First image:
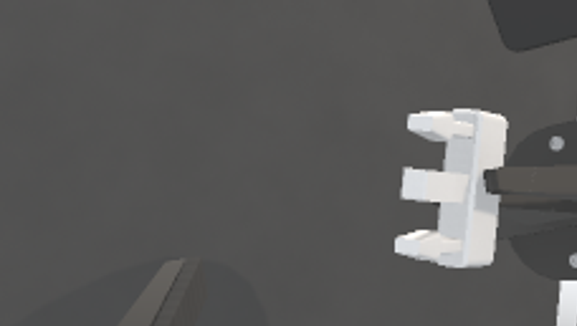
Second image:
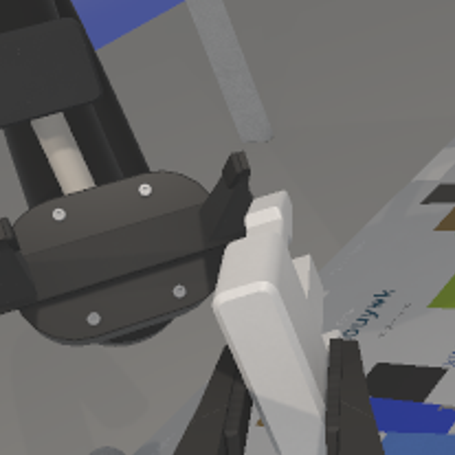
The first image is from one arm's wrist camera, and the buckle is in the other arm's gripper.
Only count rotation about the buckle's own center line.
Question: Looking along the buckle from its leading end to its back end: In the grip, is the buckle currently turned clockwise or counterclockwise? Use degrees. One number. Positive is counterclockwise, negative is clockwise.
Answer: -16

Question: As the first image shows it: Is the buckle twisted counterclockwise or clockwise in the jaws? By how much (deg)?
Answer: 16° clockwise

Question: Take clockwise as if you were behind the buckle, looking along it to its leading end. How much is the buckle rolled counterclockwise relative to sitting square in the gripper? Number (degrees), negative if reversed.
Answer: 16

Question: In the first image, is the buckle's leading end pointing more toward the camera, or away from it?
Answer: Toward
